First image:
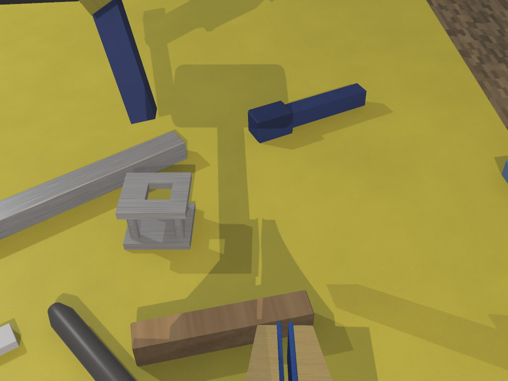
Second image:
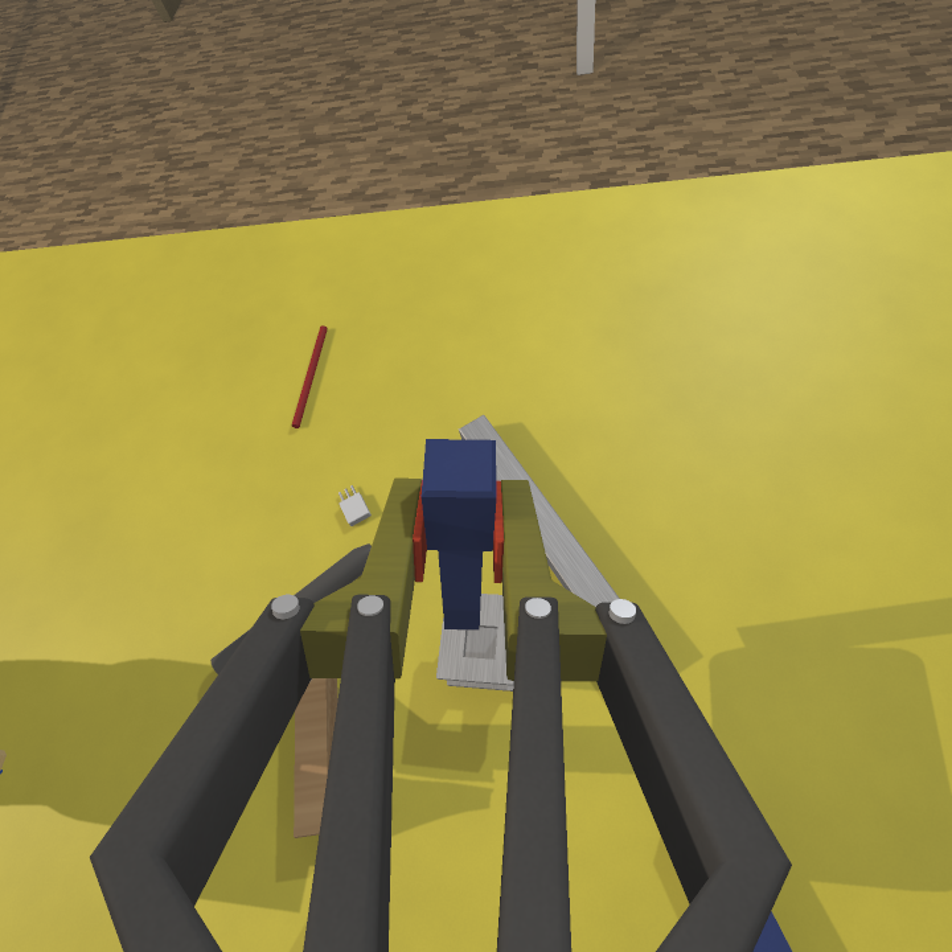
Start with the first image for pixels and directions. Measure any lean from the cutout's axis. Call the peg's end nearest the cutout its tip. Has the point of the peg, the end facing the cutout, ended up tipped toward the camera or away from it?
Toward the camera
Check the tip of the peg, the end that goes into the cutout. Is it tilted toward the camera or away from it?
Toward the camera
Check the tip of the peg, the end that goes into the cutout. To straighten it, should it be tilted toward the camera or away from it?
Away from it
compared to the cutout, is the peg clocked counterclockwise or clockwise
counterclockwise
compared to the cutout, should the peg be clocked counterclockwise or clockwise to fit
clockwise
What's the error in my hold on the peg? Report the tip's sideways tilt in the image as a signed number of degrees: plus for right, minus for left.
8.2°
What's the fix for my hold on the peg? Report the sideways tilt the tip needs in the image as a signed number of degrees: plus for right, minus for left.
-8.2°
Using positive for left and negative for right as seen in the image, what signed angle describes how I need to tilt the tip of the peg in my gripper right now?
8.2°
